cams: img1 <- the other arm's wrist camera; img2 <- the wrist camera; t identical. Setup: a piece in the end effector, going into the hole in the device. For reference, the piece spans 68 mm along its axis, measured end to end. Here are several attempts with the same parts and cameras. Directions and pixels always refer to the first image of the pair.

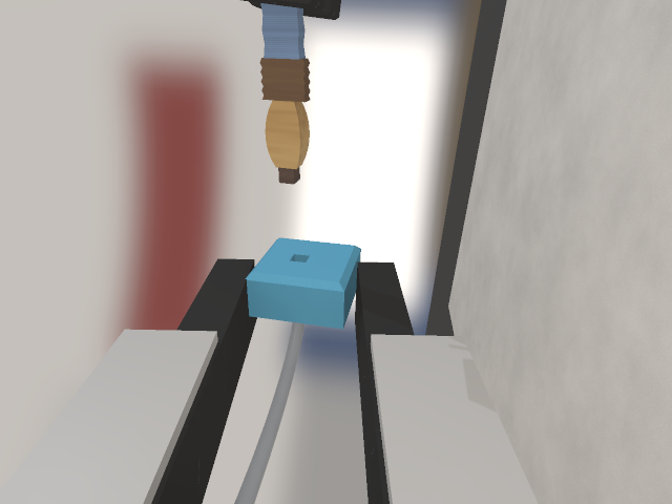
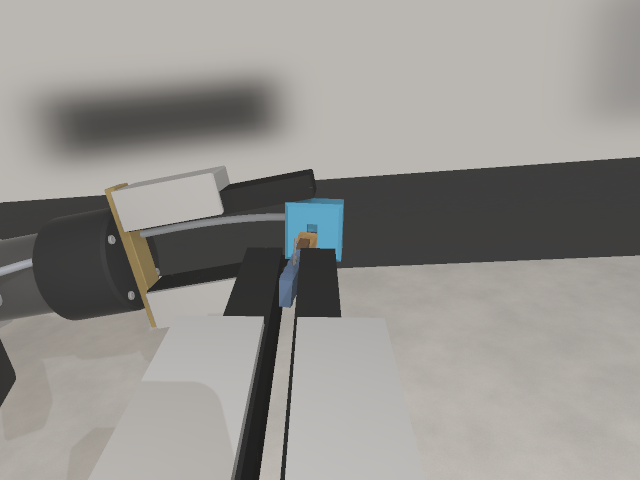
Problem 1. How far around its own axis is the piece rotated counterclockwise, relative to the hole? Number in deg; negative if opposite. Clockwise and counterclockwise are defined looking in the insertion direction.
-4
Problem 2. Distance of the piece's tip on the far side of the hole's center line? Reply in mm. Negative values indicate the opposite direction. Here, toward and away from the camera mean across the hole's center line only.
3.4
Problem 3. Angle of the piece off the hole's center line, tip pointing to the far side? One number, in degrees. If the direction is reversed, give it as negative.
1
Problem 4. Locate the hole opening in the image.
(299, 257)
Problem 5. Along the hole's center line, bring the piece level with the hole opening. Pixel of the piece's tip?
(292, 253)

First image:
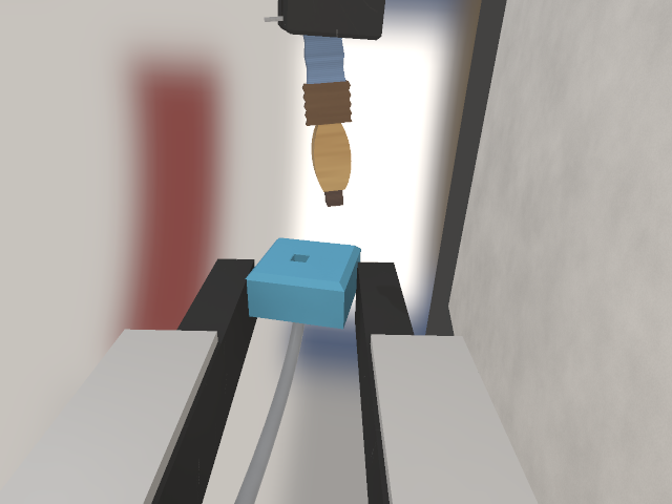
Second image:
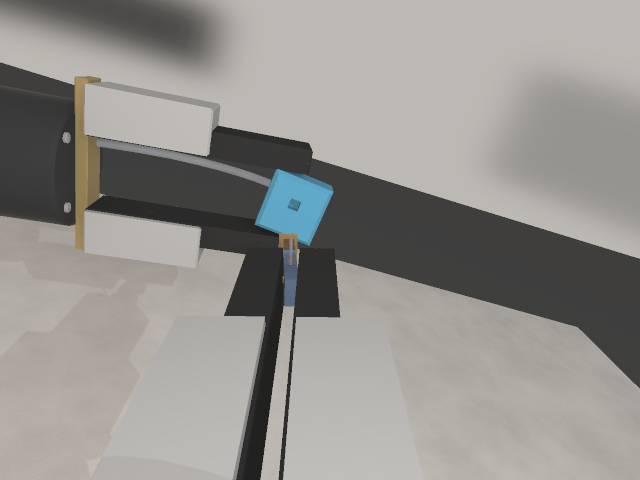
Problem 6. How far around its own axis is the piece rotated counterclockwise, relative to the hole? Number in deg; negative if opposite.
21
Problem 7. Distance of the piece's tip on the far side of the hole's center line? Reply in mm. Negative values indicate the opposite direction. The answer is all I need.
-1.6
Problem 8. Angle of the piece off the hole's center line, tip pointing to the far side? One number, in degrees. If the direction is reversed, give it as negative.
-2
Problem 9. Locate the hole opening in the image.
(299, 257)
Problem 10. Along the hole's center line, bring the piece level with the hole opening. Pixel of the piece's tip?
(333, 259)

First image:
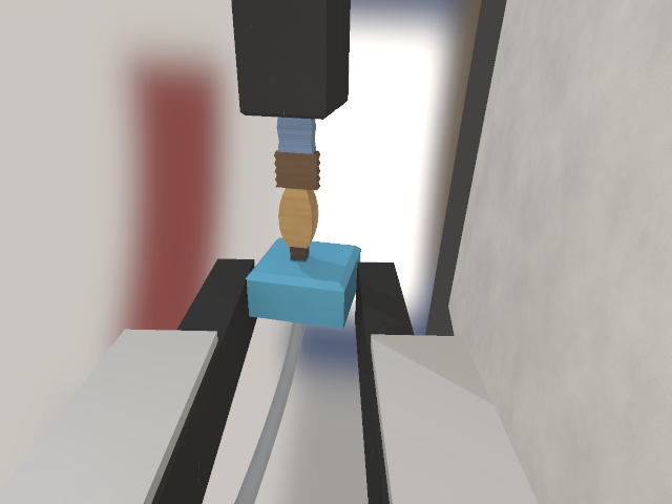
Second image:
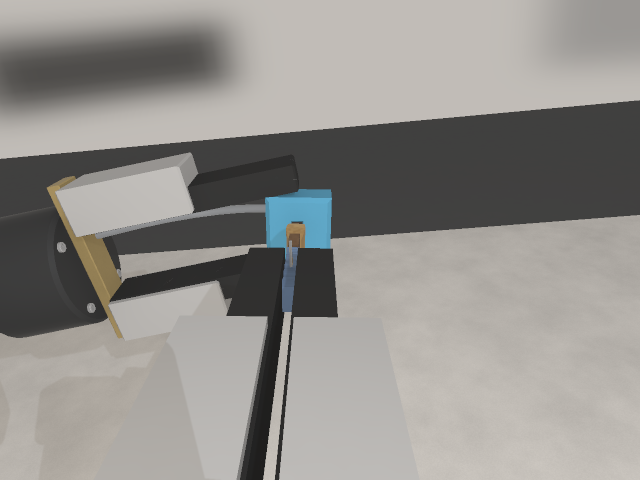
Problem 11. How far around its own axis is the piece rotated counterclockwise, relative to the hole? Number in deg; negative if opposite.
0
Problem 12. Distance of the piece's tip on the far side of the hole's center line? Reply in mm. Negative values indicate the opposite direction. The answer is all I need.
0.0
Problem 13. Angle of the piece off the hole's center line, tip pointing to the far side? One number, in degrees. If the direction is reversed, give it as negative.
0
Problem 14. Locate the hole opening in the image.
(299, 257)
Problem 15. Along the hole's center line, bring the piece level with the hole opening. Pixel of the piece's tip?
(299, 257)

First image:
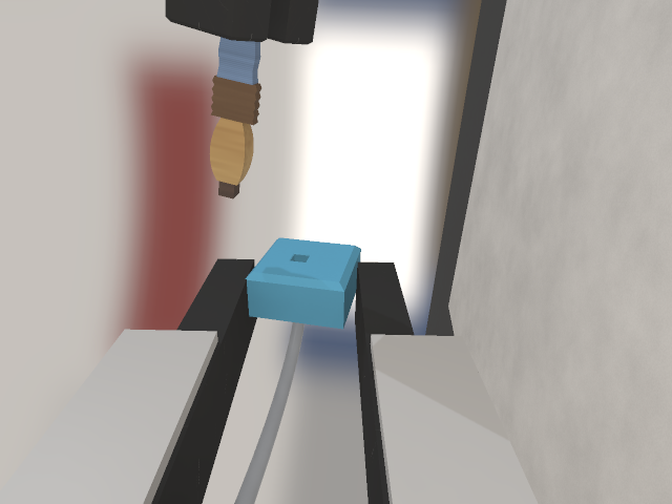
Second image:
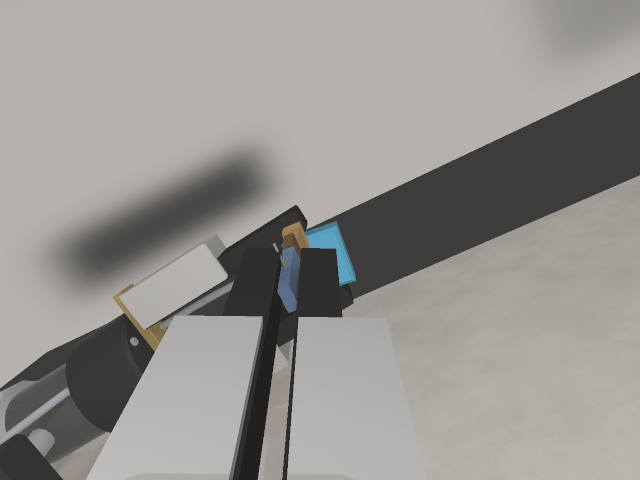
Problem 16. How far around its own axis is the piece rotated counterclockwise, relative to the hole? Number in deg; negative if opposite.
2
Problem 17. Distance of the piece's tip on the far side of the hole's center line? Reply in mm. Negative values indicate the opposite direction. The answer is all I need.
8.7
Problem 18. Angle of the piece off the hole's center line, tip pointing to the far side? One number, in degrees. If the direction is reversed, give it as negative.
5
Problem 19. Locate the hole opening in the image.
(299, 257)
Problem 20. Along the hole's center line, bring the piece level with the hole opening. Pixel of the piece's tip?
(234, 250)
